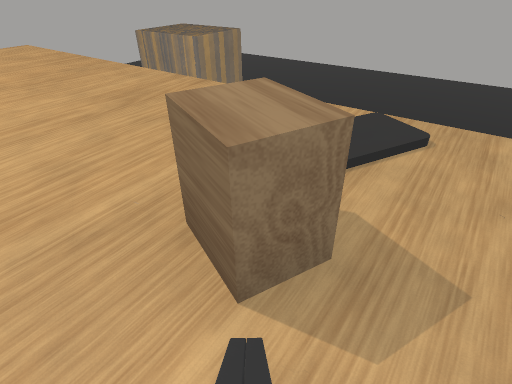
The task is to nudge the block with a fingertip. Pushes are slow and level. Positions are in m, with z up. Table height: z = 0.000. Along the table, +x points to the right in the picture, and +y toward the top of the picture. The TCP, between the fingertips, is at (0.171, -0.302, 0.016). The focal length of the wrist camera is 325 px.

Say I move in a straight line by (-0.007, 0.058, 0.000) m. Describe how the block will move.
It slides, and turns clockwise by about 10° (seen from above).

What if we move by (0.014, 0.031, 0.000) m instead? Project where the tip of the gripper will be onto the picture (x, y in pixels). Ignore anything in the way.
(279, 300)
